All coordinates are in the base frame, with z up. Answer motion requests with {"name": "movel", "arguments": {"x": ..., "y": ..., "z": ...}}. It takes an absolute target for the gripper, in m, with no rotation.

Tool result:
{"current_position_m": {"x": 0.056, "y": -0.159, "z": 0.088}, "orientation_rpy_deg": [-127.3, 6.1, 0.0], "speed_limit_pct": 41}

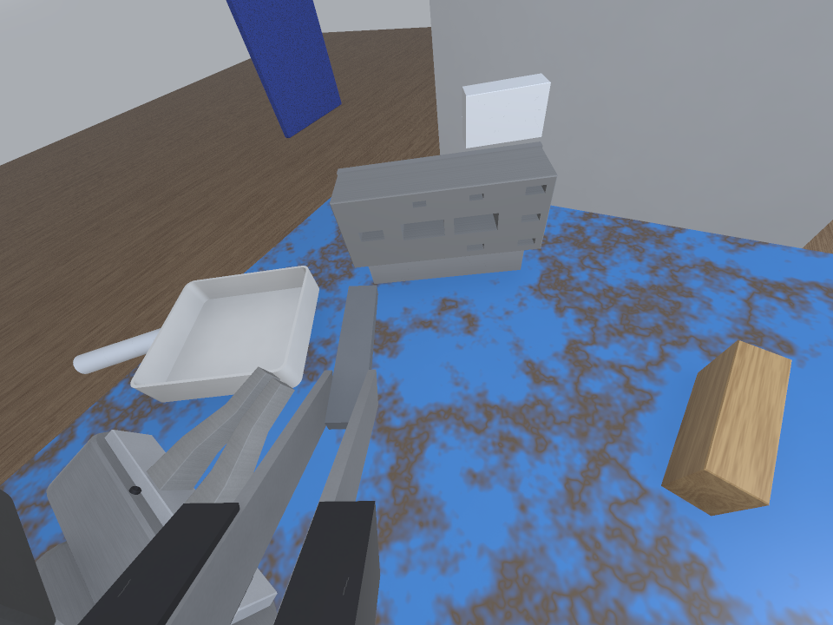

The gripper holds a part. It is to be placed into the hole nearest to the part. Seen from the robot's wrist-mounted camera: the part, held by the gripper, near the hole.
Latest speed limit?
41%

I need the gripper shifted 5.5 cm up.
{"name": "movel", "arguments": {"x": 0.056, "y": -0.159, "z": 0.143}}
